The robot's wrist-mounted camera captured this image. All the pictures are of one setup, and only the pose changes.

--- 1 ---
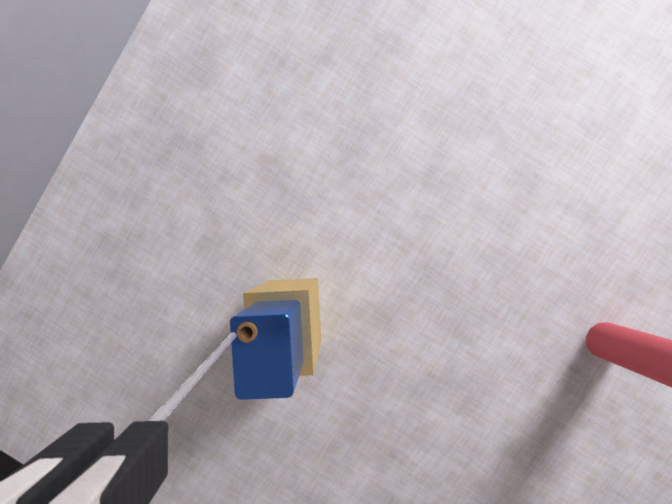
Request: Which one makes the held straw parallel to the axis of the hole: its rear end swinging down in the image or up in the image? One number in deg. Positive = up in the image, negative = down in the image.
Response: 0.2
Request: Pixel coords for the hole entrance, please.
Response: (246, 332)

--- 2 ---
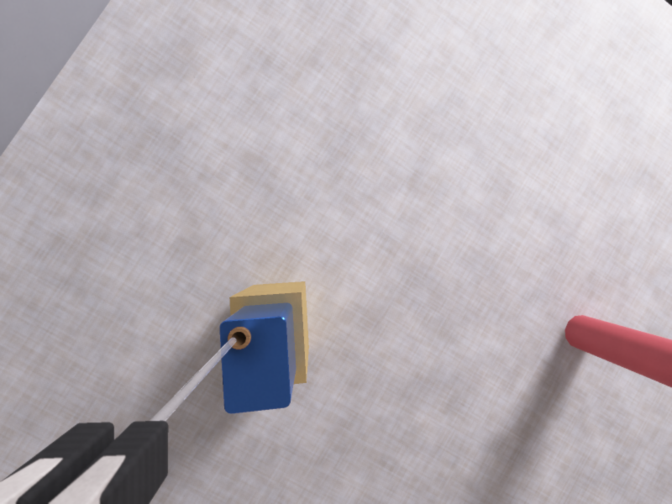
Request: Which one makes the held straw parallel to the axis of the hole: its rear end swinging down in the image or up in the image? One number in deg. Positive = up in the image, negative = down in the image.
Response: 0.0
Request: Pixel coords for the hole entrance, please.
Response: (238, 338)

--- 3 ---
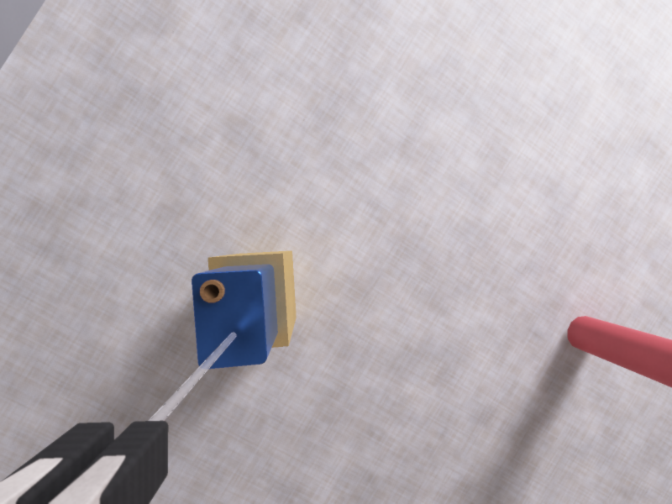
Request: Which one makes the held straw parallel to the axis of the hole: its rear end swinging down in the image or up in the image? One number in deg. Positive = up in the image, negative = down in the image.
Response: 0.0
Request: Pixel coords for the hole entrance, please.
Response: (211, 291)
